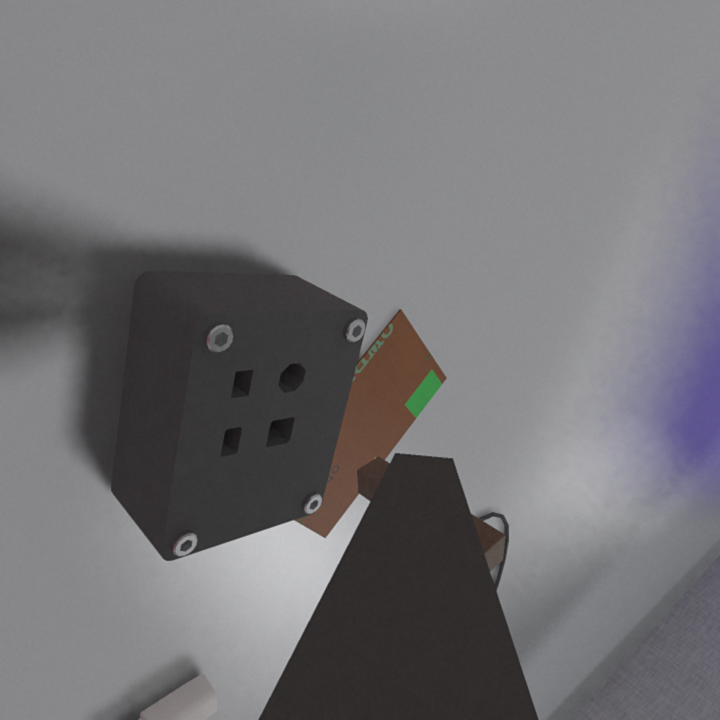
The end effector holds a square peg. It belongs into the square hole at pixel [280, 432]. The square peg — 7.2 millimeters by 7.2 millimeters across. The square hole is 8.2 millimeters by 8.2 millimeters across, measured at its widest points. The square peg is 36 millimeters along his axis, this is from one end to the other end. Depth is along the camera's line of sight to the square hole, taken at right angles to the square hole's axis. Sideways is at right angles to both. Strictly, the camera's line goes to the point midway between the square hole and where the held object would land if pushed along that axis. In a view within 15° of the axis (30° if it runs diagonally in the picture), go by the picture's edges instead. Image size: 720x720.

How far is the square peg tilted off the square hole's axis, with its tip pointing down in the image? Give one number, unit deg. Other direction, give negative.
3
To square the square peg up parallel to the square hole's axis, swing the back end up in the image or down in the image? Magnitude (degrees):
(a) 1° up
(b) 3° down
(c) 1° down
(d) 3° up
b
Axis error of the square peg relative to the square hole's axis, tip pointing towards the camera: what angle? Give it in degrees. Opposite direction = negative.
-2
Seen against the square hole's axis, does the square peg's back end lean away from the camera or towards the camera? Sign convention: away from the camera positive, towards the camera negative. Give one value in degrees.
-2
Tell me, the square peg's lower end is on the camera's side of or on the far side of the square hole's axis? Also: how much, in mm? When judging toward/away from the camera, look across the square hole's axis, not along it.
Camera's side, 3.8 mm
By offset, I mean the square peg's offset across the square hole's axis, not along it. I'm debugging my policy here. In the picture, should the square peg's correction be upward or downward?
Downward
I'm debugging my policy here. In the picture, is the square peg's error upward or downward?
Upward
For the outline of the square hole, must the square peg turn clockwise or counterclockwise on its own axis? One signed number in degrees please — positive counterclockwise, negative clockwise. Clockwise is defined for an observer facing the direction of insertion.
-18
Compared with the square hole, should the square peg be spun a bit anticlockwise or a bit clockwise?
clockwise
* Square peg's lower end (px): (368, 474)
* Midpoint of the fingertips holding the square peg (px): (420, 493)
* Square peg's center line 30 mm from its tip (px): (471, 542)
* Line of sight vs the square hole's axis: 49°
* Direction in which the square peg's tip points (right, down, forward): [-0.69, -0.33, 0.65]
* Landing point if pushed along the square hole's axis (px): (285, 411)
